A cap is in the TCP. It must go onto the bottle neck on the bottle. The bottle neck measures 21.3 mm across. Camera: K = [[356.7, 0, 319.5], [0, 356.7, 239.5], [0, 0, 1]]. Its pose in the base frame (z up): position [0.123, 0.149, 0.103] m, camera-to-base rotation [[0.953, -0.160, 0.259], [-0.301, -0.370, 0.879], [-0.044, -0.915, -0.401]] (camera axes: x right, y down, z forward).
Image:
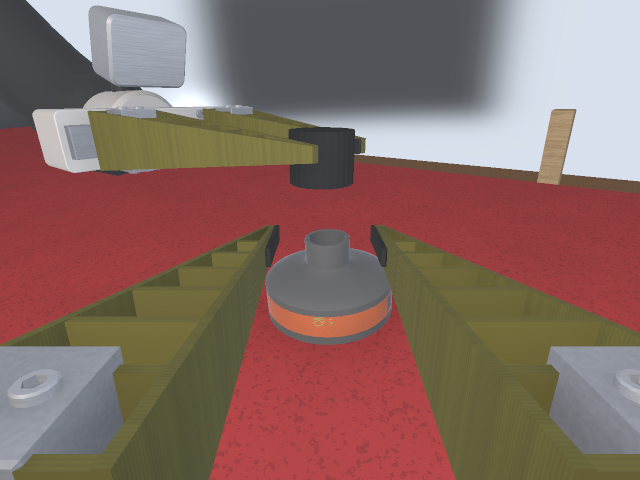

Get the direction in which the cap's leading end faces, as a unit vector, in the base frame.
[-0.05, -0.02, -1.00]
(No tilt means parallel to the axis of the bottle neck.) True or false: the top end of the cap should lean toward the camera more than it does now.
True
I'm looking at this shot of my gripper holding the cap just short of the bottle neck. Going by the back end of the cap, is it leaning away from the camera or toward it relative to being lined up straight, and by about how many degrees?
Away from the camera, 2°
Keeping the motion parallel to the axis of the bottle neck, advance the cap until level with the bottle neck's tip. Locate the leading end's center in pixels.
[324, 238]
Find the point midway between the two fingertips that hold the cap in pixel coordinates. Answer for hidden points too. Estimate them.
[341, 149]
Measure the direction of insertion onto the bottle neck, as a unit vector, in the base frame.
[0.00, 0.00, -1.00]
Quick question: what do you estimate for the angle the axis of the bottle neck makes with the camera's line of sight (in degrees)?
67
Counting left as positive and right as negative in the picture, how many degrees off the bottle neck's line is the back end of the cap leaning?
-2°
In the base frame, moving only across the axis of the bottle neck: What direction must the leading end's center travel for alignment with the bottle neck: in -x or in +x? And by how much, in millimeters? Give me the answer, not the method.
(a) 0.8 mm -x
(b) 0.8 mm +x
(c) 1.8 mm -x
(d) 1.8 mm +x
d
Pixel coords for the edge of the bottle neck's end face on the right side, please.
[348, 236]
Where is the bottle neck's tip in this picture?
[327, 237]
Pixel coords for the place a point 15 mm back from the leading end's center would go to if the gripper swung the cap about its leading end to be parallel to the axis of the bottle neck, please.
[320, 146]
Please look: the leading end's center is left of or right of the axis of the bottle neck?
Left
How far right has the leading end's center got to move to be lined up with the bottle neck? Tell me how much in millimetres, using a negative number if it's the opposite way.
1.4
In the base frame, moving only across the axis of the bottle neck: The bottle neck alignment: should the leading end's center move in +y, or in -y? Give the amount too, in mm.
1.0 mm +y
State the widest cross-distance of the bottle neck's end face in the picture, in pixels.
44
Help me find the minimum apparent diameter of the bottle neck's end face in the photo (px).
17
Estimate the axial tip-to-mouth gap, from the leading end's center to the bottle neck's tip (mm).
26.6
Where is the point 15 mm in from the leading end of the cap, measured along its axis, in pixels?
[321, 146]
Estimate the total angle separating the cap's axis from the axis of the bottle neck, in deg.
3
